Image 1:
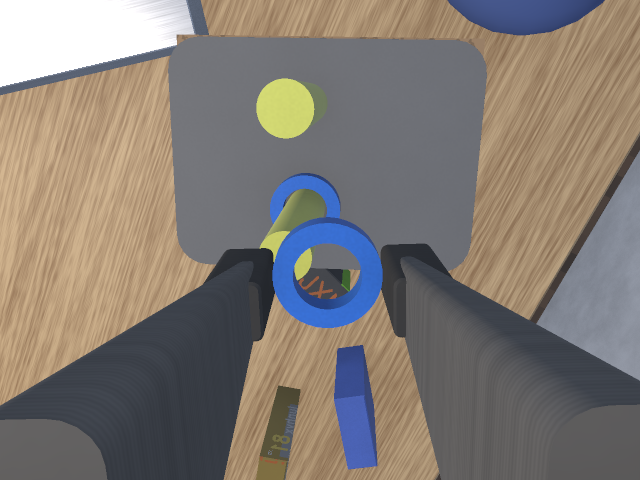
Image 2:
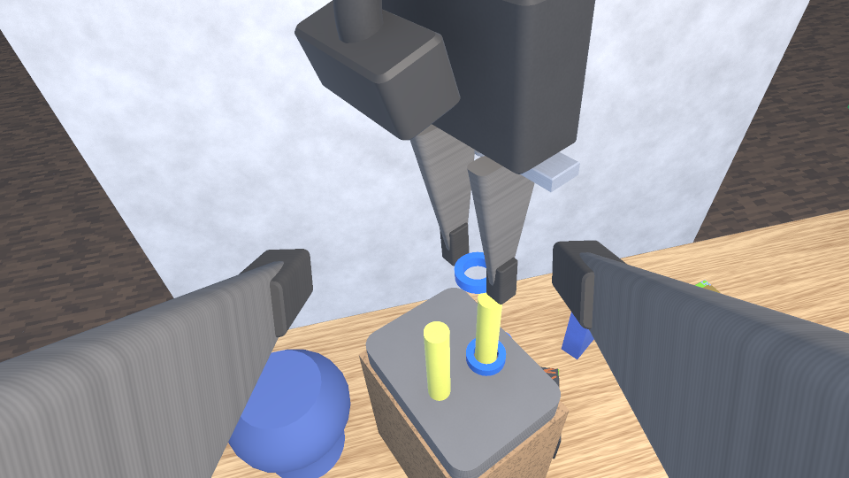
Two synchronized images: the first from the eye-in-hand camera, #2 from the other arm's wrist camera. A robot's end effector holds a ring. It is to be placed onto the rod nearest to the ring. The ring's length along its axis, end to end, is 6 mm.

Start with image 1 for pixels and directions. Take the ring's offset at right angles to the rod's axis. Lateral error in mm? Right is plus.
10.0 mm
